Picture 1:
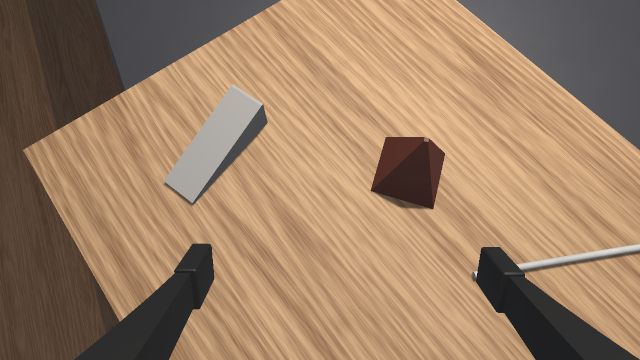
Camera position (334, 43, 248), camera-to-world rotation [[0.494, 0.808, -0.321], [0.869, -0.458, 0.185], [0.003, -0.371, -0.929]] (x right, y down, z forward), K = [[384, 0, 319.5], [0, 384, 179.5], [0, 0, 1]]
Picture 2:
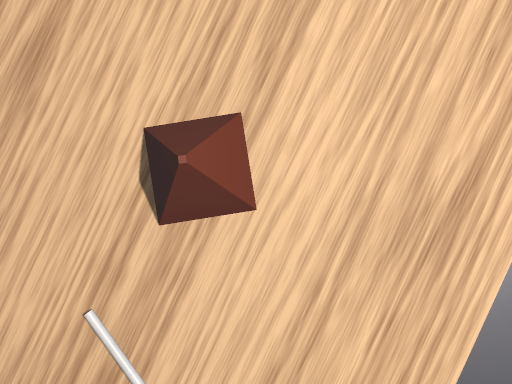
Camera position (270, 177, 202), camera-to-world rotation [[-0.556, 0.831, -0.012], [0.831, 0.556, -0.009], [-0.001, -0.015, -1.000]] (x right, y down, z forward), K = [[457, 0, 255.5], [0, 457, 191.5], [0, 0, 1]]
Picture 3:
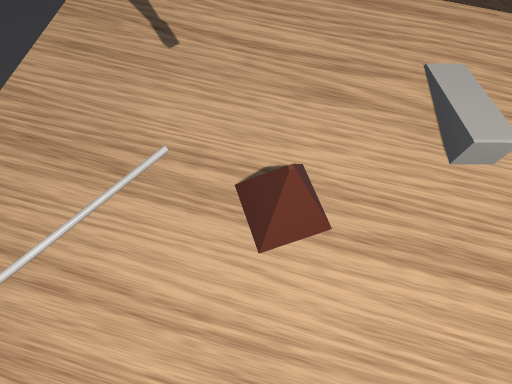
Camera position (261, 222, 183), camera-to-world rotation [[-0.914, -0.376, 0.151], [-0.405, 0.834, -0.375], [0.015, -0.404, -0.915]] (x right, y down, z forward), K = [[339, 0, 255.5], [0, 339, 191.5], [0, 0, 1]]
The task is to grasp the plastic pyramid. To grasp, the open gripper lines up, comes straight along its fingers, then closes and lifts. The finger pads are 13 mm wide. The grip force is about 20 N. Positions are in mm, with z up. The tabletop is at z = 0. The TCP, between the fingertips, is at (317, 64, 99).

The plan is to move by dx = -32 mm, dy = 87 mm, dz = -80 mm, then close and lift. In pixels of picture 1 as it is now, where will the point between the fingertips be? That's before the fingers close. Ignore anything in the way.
(426, 173)

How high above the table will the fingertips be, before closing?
19 mm

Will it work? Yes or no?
No
